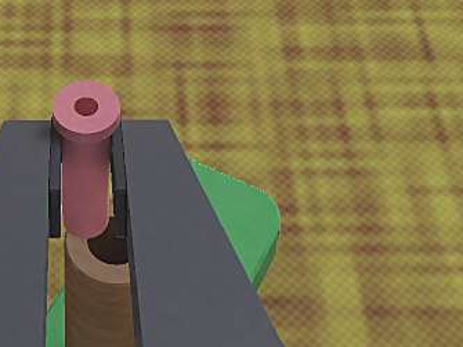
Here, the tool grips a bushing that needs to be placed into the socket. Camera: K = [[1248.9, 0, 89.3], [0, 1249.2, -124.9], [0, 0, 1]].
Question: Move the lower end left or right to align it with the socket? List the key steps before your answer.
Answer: Lower end at (85, 218), socket at (115, 240)
Gap along the axis ≈ 11.1 mm
Pushed straight in, it lands at (85, 263)
Its miss has a component of 29.8 px left
Scale that way ≈ 6.62 px/mm
Offset = 29.8 / 6.62 = 4.5 mm
Answer: Right
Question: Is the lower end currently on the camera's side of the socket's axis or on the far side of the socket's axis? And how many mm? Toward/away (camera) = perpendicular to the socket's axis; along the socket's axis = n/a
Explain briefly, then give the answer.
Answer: Lower end at (85, 218), socket at (115, 240)
Gap along the axis ≈ 11.1 mm
Pushed straight in, it lands at (85, 263)
Its miss has a component of 24.1 px towards the camera
Scale that way ≈ 5.73 px/mm
Offset = 24.1 / 5.73 = 4.2 mm
Answer: Camera's side, 4.2 mm
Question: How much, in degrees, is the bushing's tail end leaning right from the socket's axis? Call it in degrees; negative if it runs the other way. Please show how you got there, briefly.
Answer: Lower end at (85, 218)
20 mm back along its center line: (86, 129)
If it were straight, that would be at (86, 129)
The difference has a component of 0.0 px left
At about 7.46 px/mm, that's 0.0 / 7.46 = 0.0 mm
Its tail end leans asin(0.0 / 20) = 0° that way
Answer: 0
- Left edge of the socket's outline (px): (87, 239)
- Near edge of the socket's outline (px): (115, 265)
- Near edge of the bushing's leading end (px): (84, 238)
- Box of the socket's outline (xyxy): [87, 216, 143, 264]
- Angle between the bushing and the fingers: 64°
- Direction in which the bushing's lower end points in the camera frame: [-0.01, 0.78, 0.63]
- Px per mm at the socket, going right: 6.6
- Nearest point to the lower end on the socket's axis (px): (116, 195)
